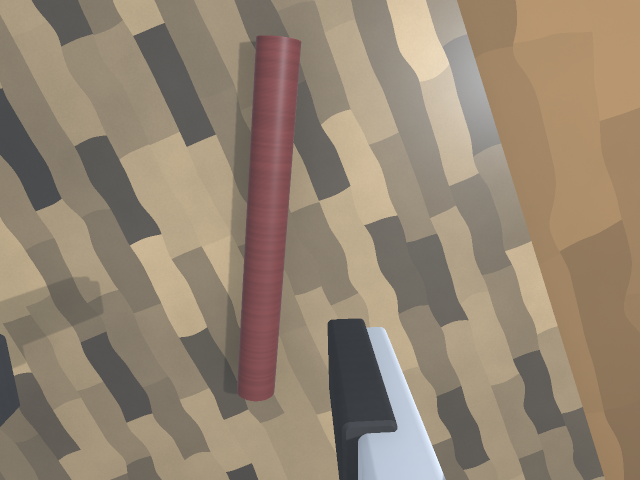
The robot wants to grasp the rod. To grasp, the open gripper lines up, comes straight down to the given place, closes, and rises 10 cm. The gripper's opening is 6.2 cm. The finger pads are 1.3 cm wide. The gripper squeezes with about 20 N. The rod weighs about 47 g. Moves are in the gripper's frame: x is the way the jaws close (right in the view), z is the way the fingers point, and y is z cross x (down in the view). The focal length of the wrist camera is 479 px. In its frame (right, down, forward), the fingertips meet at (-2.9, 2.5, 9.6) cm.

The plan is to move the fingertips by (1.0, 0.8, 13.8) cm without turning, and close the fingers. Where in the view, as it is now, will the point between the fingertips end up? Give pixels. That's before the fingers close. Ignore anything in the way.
(266, 232)

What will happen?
It's held firmly, and lifts cleanly.

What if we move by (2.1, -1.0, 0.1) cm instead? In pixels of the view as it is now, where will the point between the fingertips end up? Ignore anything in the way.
(275, 307)

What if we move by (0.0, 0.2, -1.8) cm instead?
(147, 431)

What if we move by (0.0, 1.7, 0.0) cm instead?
(181, 435)

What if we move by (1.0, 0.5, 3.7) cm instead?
(245, 309)

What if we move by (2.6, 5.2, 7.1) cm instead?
(307, 389)

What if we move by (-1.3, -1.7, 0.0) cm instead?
(96, 286)

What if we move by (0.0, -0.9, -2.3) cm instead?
(126, 386)
